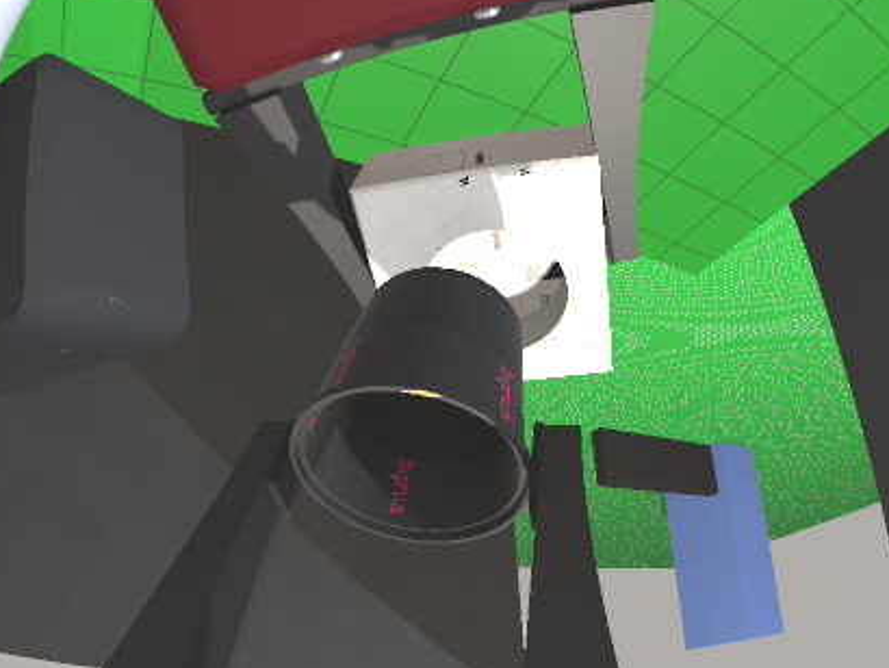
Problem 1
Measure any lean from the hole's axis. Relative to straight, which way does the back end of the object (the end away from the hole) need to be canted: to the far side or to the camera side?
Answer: Camera side

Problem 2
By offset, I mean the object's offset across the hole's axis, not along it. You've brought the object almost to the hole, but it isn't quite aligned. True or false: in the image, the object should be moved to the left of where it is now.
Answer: False

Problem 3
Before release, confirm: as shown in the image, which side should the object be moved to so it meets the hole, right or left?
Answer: Right

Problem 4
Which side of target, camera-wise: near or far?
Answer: Near.

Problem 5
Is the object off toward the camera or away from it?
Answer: toward

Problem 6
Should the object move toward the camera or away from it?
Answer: away

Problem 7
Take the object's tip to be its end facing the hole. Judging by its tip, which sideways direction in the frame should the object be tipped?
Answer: Left

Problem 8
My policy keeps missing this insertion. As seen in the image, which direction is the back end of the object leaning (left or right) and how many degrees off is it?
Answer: Left, 3 degrees
